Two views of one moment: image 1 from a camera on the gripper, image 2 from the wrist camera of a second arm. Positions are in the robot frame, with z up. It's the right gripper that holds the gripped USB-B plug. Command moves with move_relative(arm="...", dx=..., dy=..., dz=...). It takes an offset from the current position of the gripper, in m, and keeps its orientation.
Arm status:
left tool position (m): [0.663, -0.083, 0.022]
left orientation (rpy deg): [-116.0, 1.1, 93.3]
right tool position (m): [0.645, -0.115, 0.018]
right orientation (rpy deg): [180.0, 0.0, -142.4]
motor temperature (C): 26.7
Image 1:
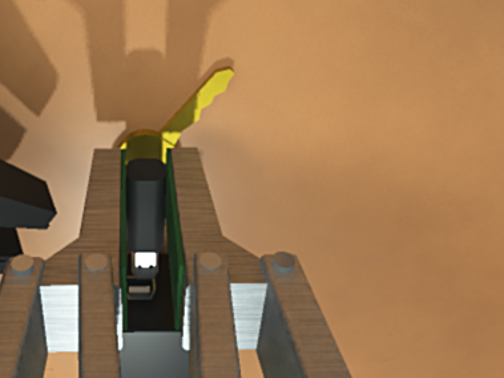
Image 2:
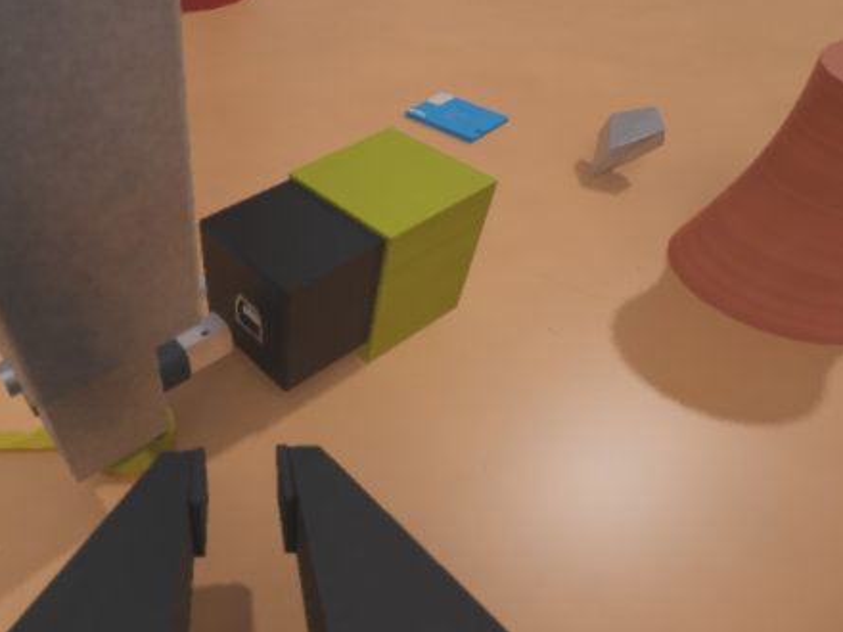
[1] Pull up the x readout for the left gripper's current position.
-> 0.663
